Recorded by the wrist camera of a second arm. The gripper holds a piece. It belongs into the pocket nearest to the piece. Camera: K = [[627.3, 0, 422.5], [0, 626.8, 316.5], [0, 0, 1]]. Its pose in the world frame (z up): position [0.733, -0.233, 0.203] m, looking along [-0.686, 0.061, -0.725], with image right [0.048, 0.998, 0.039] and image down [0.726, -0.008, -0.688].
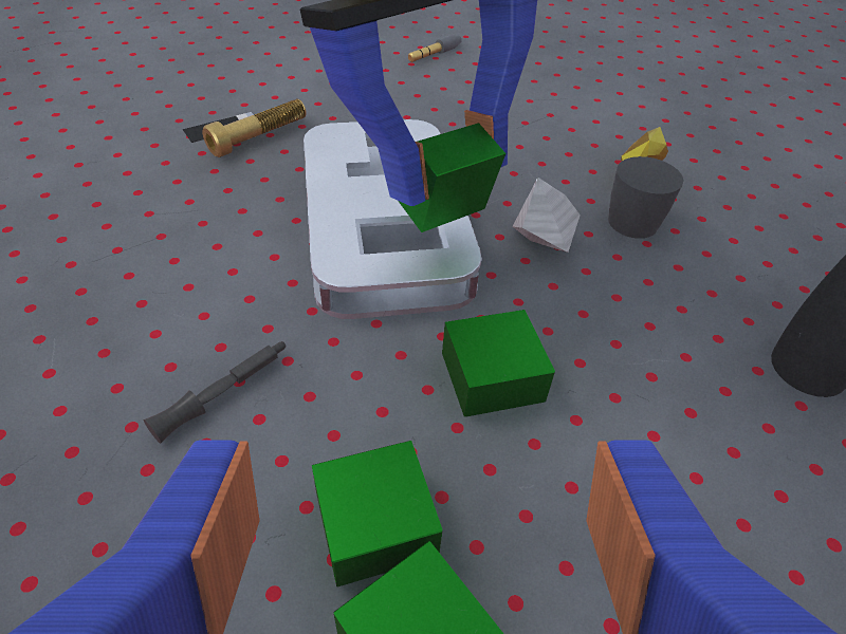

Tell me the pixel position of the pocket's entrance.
(401, 233)
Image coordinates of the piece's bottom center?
(441, 205)
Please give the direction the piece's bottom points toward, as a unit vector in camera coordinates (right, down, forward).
[-0.18, 0.54, 0.82]
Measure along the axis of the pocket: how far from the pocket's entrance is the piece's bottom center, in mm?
16 mm
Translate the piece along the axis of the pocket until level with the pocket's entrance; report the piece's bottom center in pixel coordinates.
(439, 233)
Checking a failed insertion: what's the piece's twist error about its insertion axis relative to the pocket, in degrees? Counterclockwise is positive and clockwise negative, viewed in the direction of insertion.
25°
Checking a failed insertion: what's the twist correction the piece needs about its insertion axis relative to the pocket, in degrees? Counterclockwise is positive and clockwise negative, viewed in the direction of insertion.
-25°
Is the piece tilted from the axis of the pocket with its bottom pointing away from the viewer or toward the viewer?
Away
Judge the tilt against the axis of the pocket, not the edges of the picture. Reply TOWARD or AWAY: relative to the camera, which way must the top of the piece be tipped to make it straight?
AWAY
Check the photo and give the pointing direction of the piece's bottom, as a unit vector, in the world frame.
[-0.18, -0.13, -0.97]
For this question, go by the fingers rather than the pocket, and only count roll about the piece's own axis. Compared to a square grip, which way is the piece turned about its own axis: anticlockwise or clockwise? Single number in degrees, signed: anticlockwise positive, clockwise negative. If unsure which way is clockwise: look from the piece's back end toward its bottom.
-5
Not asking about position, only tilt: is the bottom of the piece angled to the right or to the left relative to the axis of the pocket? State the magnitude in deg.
8° left
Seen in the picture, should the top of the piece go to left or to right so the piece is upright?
left
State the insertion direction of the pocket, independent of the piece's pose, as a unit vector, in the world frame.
[0.00, 0.00, -1.00]
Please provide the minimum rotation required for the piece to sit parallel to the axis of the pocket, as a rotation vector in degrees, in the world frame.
[8, -10, 0]
